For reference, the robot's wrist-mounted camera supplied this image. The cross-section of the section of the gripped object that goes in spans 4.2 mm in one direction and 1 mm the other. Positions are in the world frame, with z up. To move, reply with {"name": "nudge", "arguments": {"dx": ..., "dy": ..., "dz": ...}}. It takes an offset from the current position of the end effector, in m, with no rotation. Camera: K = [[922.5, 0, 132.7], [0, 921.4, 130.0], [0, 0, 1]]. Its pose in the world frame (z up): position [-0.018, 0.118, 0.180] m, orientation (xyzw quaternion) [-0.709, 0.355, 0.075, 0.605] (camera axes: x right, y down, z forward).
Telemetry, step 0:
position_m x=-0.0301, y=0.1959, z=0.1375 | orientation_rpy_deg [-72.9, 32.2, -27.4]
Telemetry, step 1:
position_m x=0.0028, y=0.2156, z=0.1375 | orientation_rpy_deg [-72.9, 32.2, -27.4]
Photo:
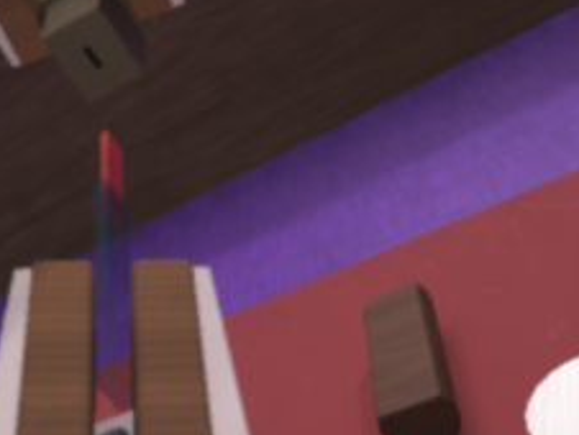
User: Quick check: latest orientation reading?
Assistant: [-72.9, 32.2, -27.4]
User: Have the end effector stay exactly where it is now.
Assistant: {"name": "nudge", "arguments": {"dx": 0.0000, "dy": 0.0000, "dz": 0.0000}}
